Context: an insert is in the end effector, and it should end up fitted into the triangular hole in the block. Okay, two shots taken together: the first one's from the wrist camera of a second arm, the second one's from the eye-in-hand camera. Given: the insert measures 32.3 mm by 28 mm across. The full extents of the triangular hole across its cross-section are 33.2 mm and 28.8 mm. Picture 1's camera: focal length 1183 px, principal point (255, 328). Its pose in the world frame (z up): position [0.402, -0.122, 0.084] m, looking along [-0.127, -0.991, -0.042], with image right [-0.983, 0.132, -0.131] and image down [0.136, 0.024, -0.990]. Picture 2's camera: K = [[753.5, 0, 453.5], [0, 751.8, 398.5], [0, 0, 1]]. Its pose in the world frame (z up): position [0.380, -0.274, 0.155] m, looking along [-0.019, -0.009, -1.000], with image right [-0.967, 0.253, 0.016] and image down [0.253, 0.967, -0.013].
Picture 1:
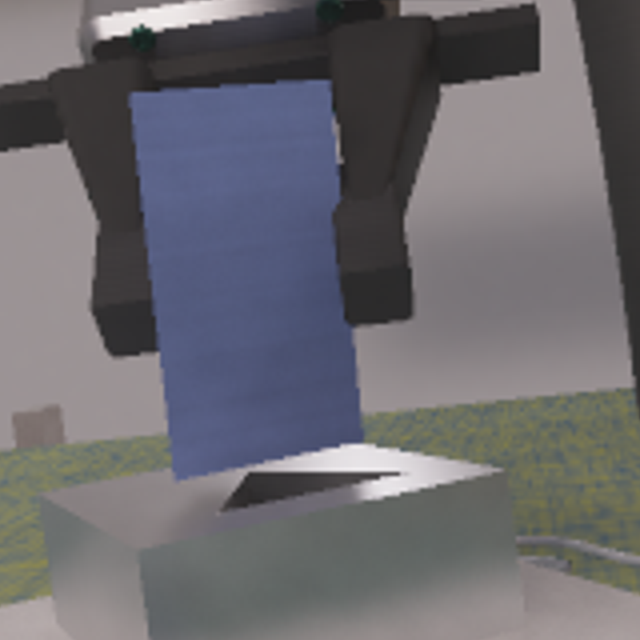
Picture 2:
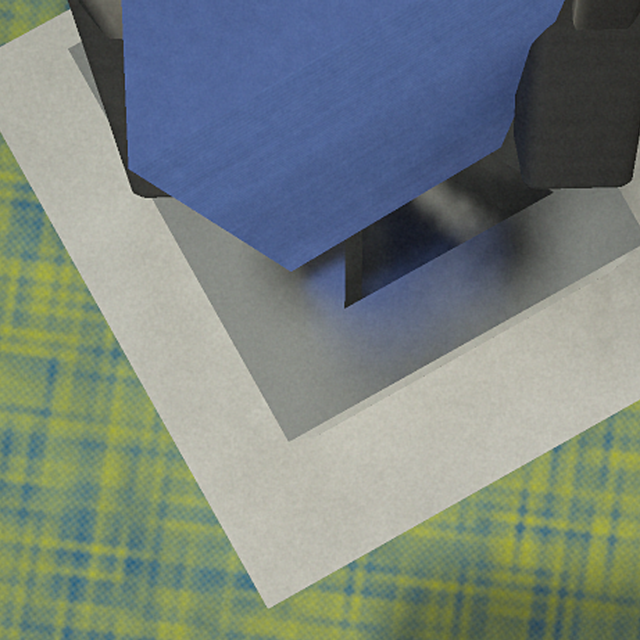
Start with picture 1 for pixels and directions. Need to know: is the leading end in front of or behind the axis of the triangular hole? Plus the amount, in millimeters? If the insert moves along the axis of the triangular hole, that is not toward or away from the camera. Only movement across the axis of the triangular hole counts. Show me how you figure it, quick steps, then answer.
Picture 1: leading end at (247, 451), triangular hole at (294, 484)
Picture 2: leading end at (359, 147), triangular hole at (415, 190)
Let g be the gap along the axis, d the offset away from picture 1's camera, and s the offset to the right in picture 1
s ≈ -6.6 mm
In picture 1 it looks 6.2 mm out along the axis: 0.98 g + 0.17 d = 6.2
In picture 2 it looks 6.2 mm out along the axis: 0.28 g + 0.96 d + 0.01 s = 6.2
Solving: g = 5.5 mm, d = 4.9 mm
Final answer: 4.9 mm behind

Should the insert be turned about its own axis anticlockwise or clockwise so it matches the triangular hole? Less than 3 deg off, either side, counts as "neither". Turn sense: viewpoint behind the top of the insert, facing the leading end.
neither

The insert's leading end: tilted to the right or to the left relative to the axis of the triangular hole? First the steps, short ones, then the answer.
Leading end at (247, 451)
50 mm back along its center line: (214, 137)
If it were straight, that would be at (206, 140)
The difference has a component of 8.6 px to the right
At about 6.38 px/mm, that's 8.6 / 6.38 = 1.3 mm
Its top leans asin(1.3 / 50) = 1° that way, so its leading end points to the left
Final answer: left
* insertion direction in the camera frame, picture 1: [0.13, 0.99, 0.04]
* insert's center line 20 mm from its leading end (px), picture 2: (345, 95)
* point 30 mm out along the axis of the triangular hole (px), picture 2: (405, 101)
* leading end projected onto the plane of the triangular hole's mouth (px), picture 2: (363, 160)
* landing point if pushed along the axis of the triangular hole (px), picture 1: (252, 484)
